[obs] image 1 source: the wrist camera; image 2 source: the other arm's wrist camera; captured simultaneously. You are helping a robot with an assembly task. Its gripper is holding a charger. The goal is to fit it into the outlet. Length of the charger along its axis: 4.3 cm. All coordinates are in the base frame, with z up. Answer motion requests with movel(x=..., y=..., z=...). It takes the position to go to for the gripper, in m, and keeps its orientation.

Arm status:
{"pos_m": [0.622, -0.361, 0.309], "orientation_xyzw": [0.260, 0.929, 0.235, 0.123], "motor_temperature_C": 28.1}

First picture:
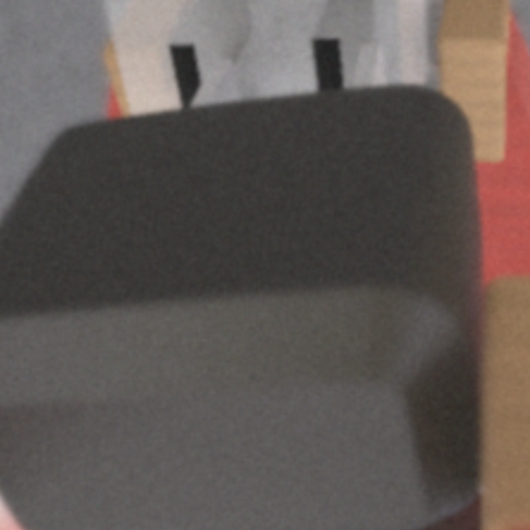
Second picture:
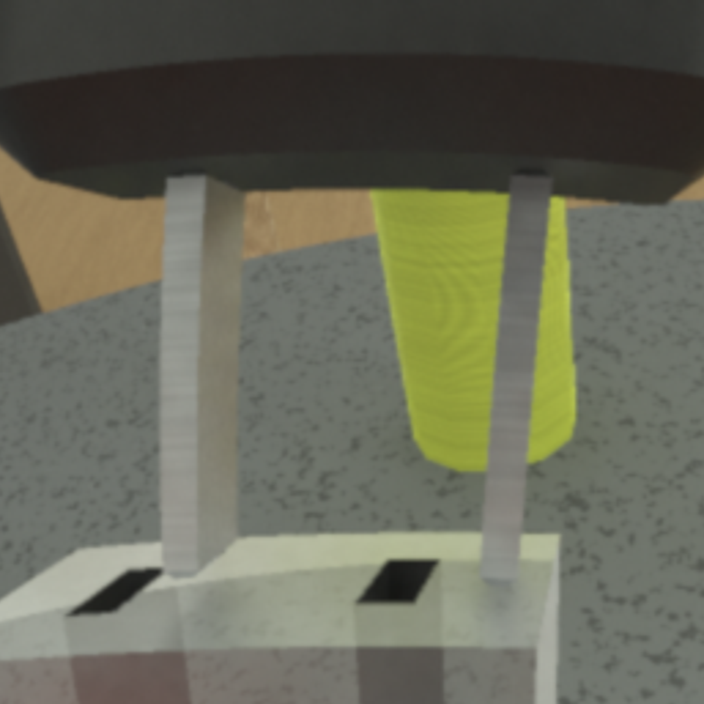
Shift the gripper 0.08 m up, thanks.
movel(x=0.622, y=-0.361, z=0.389)
